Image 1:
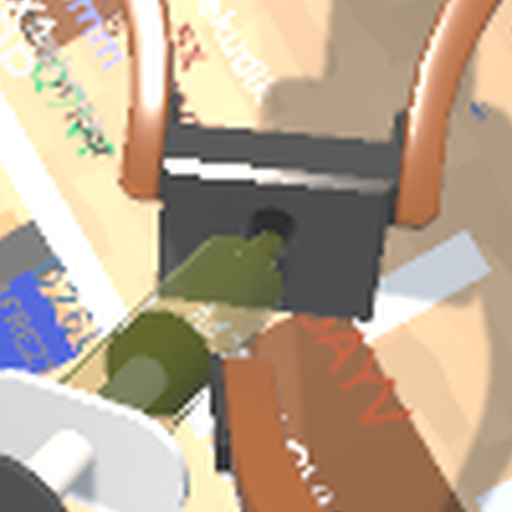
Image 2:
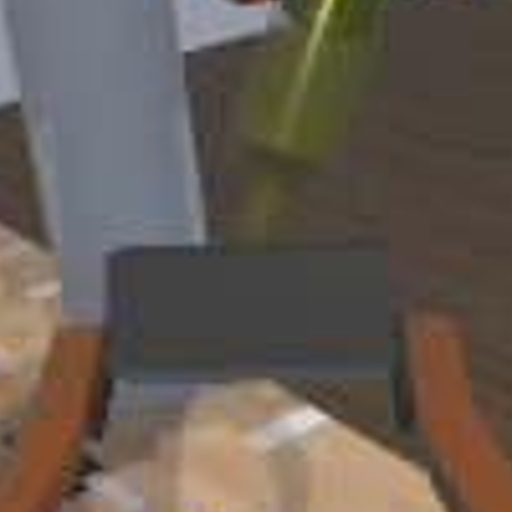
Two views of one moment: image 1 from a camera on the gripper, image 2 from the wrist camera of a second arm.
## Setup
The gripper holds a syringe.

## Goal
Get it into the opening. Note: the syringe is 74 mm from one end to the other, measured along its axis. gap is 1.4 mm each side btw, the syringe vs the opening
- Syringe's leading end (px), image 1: (270, 244)
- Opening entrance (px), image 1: (271, 232)
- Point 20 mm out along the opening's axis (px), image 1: (260, 297)
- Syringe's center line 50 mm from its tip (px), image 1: (110, 412)
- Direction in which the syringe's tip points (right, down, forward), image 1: [0.51, -0.46, 0.73]
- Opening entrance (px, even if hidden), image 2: (249, 255)
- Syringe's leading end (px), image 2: (248, 247)
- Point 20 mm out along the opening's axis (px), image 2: (247, 111)
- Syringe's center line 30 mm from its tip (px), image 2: (316, 46)
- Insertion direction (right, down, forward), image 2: [0.02, 0.98, -0.18]
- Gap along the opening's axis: 1 mm
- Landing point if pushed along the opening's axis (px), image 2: (249, 257)
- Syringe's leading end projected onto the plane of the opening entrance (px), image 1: (271, 240)
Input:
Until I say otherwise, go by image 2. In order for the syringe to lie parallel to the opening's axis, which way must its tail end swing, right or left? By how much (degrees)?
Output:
Left, 19.4 deg
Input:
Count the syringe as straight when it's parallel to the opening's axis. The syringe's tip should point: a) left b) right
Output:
b
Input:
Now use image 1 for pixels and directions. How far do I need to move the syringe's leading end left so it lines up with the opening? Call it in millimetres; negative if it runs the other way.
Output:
0
